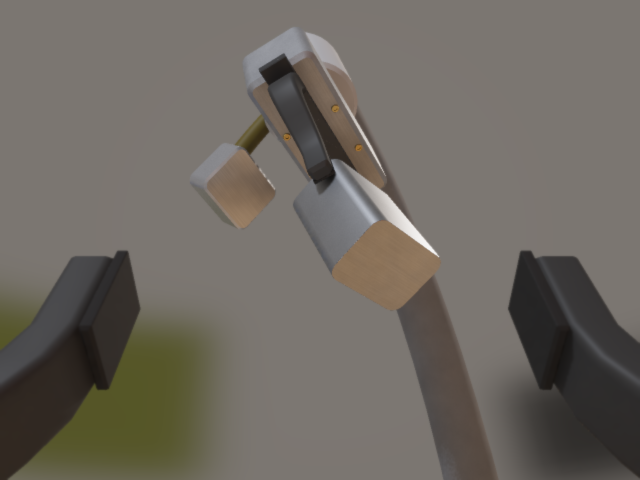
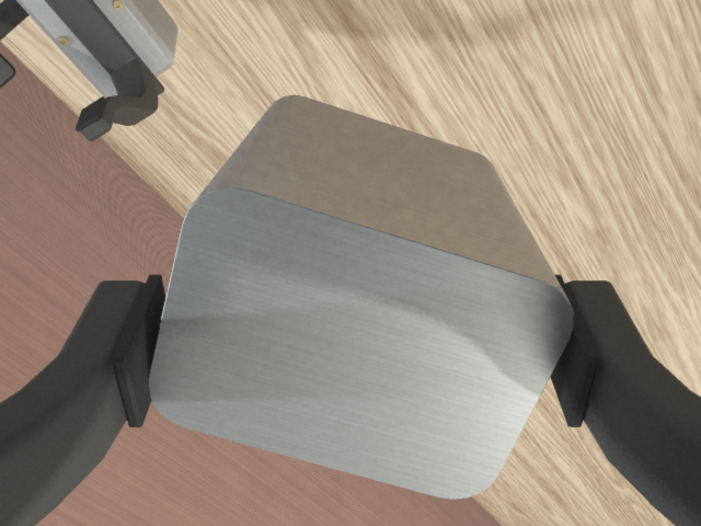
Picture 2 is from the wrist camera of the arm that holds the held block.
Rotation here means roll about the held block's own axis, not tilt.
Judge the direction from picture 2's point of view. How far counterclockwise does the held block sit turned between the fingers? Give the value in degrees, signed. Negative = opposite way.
-18
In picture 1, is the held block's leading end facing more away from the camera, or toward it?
toward
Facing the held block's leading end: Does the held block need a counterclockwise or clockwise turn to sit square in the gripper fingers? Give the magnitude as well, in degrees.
clockwise, 18 degrees
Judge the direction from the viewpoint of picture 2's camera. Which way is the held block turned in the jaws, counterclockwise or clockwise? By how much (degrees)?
clockwise, 18 degrees
